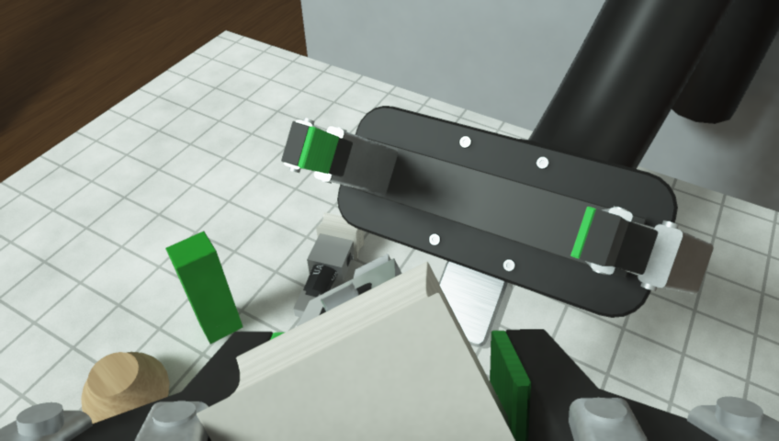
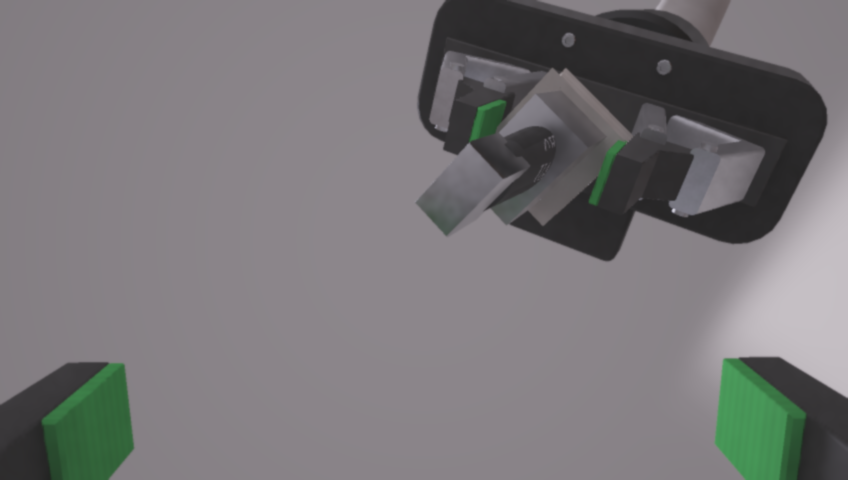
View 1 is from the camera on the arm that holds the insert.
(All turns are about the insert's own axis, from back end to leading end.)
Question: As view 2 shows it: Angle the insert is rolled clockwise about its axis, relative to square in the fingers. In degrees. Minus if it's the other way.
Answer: 27
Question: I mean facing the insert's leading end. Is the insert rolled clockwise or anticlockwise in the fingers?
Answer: clockwise
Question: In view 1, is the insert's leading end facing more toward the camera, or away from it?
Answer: away
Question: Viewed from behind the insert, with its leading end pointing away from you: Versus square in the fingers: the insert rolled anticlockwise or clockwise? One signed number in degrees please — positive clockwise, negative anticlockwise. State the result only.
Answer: -27
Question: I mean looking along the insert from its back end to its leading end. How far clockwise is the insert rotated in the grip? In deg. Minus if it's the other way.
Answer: -27
